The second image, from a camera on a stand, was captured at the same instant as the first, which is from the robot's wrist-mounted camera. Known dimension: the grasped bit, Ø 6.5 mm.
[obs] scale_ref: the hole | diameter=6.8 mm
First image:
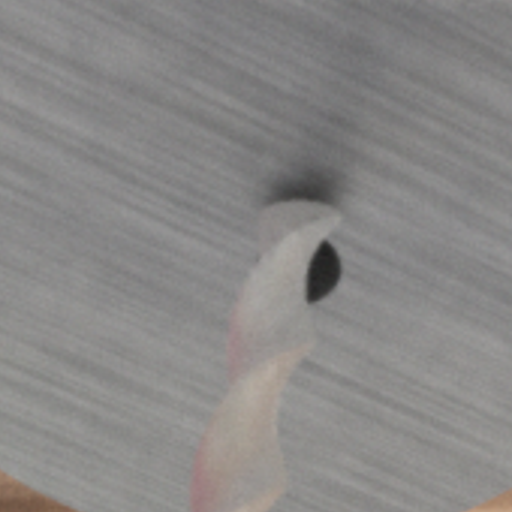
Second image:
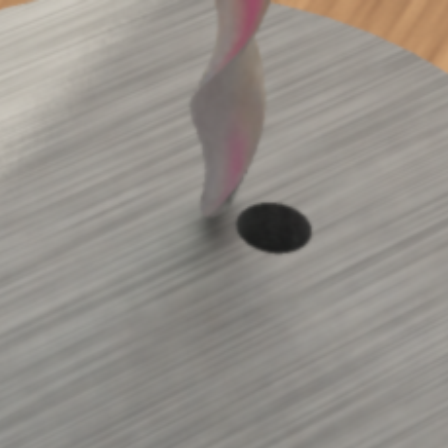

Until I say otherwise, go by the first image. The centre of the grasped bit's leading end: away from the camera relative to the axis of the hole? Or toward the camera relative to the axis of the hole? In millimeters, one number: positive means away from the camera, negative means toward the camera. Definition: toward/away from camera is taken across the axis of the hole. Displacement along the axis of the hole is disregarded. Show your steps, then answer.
The first image: leading end at [299, 217], hole at [298, 267]
The second image: leading end at [219, 193], hole at [274, 227]
Let g be the gap along the axis, d the offset away from the first image's camera, and s the offset to the right in the first image
s ≈ -0.4 mm
In the first image it looks -3.8 mm out along the axis: 0.55 g + 0.83 d = -3.8
In the second image it looks 2.3 mm out along the axis: 0.76 g - 0.26 d + 0.6 s = 2.3
Solving: g = 1.4 mm, d = -5.5 mm
=> -5.5
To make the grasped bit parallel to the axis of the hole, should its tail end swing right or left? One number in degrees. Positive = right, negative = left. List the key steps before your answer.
Leading end at [299, 217]
30 mm back along its center line: [243, 460]
If it were straight, that would be at [268, 463]
The difference has a component of 24.9 px left
At about 14.89 px/mm, that's 24.9 / 14.89 = 1.7 mm
Its tail end leans asin(1.7 / 30) = 3° that way, so its leading end points right
=> 3
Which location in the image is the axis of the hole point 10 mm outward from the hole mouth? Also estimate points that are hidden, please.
[289, 342]
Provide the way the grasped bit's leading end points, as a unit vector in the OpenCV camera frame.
[0.16, -0.72, 0.67]
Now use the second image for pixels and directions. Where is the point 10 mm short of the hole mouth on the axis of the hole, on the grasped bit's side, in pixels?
[287, 137]
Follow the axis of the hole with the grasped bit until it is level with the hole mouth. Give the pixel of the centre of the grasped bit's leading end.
[218, 205]
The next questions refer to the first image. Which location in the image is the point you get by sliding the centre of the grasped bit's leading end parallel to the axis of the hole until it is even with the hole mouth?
[301, 207]
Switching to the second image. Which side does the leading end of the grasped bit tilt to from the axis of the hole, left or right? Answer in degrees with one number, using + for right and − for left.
1
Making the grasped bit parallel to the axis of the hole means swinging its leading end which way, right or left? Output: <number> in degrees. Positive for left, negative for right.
1
